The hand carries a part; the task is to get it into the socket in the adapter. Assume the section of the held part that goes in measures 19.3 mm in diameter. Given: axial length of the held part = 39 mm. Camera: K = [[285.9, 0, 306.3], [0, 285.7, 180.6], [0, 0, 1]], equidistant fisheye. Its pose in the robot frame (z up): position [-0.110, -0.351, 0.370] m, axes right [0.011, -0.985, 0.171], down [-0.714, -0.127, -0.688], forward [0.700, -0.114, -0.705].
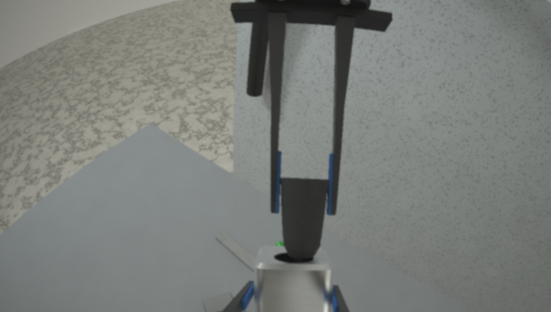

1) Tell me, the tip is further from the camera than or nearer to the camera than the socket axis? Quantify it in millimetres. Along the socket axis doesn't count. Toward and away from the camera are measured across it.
Further, 2.6 mm
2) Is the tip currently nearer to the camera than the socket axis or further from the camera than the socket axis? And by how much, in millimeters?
Further, 2.6 mm
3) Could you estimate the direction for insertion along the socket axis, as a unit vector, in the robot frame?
[-0.71, -0.09, -0.70]
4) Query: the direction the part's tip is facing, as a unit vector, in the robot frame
[-0.71, -0.09, -0.70]
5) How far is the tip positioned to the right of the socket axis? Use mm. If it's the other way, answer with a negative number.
+3.8
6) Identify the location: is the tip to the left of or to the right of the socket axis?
Right
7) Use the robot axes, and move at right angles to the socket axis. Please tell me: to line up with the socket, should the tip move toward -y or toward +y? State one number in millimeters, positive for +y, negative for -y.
+4.1
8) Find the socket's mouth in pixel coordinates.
(293, 257)
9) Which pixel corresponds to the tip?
(301, 254)
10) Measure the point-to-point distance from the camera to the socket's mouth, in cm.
14.7 cm
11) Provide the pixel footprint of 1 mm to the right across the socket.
2.0
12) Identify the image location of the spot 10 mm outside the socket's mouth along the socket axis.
(294, 238)
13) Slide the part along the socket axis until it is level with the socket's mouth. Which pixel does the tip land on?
(301, 256)
